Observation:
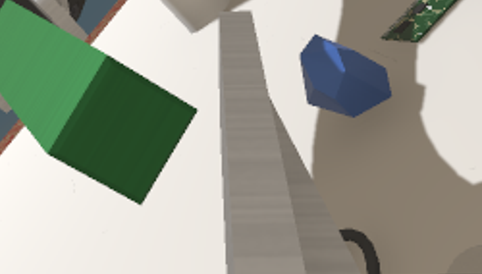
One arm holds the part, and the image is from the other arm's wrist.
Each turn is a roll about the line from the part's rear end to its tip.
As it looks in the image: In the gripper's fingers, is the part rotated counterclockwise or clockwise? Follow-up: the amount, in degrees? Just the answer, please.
counterclockwise, 15°

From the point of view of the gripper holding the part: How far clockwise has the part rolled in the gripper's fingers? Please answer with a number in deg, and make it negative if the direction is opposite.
15

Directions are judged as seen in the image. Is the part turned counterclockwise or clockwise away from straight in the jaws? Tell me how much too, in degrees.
counterclockwise, 15°
